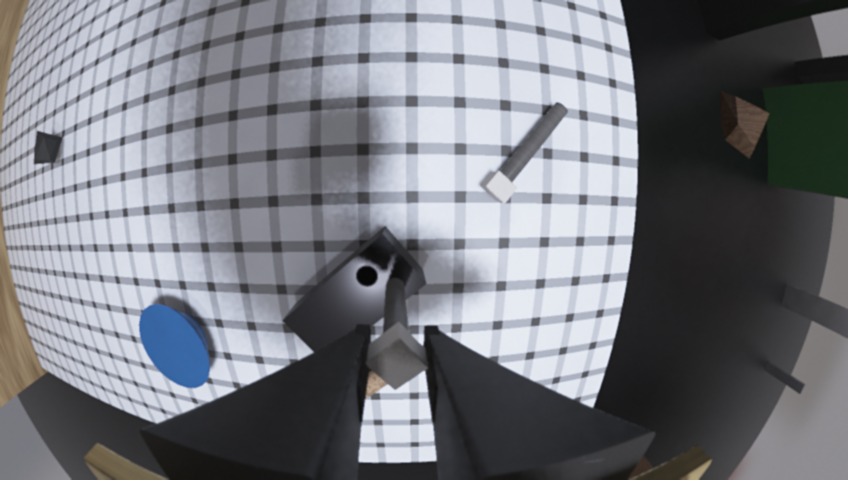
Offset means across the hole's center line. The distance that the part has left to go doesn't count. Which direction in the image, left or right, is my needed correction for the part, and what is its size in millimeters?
Left, 14 mm

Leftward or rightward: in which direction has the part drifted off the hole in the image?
Rightward

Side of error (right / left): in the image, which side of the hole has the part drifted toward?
Right

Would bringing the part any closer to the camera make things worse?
No

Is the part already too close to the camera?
No

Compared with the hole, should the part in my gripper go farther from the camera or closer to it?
It should go closer to the camera.
